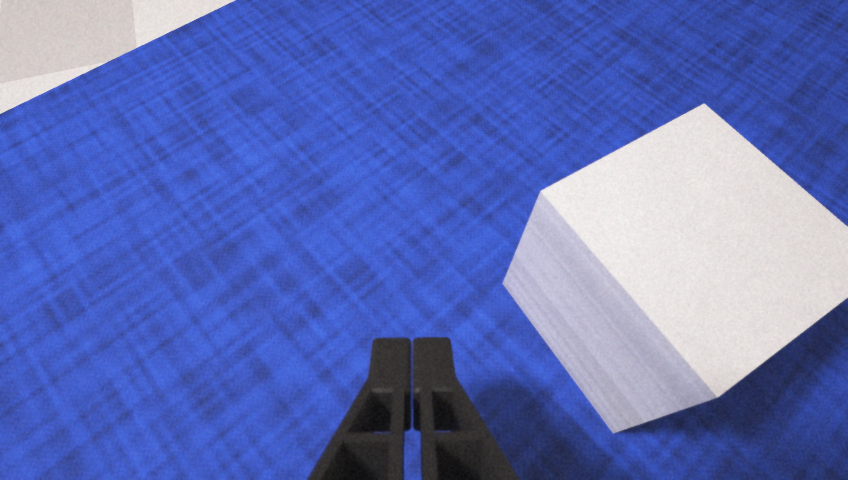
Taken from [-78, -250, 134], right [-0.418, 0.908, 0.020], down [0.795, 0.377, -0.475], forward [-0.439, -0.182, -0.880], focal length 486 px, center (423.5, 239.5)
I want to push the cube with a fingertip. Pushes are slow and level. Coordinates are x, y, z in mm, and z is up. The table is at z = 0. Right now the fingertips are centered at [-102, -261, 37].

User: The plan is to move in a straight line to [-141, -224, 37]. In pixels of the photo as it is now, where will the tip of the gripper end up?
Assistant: [638, 268]

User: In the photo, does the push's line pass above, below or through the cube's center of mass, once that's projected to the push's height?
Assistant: Through it

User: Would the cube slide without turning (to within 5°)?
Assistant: Yes.

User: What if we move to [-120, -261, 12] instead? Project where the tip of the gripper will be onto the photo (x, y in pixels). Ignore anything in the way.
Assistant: [441, 319]

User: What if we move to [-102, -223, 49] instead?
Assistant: [620, 433]

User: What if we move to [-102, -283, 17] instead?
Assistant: [330, 338]

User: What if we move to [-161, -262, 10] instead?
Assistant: [492, 201]
